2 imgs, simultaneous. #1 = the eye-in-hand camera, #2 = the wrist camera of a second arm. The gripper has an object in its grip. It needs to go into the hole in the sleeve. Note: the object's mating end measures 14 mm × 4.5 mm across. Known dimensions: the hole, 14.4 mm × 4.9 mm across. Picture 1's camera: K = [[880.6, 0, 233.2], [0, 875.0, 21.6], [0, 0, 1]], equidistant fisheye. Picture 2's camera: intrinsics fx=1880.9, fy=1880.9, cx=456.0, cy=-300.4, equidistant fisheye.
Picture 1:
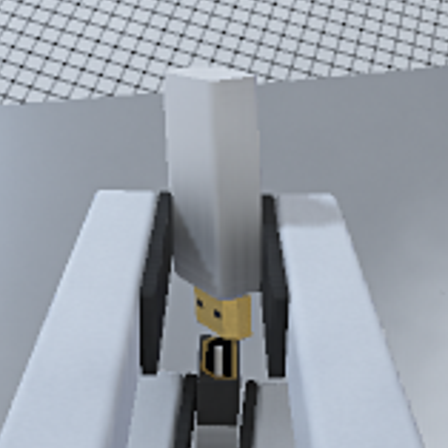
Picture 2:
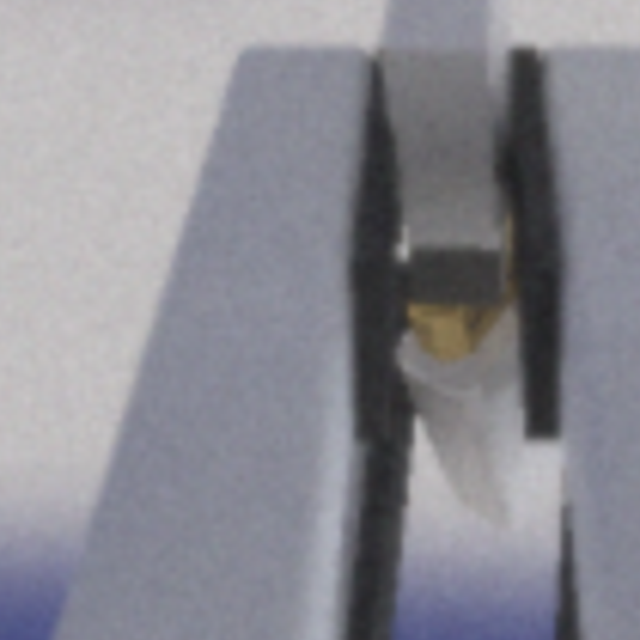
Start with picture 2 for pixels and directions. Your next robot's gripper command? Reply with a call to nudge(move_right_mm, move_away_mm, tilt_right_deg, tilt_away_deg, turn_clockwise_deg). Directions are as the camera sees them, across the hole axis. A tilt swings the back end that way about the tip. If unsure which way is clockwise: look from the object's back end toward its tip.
nudge(0.0, 0.0, -5, -4, 31)
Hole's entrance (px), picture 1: [219, 356]
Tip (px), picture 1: [220, 327]
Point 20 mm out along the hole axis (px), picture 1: [223, 259]
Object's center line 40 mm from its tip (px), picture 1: [209, 113]
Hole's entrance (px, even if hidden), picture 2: [466, 226]
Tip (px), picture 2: [469, 263]
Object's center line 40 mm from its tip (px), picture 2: [518, 427]
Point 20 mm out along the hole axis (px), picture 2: [476, 335]
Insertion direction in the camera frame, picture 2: [-0.05, -0.75, -0.66]
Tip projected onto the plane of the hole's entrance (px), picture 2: [466, 226]
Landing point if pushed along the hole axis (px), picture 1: [219, 356]
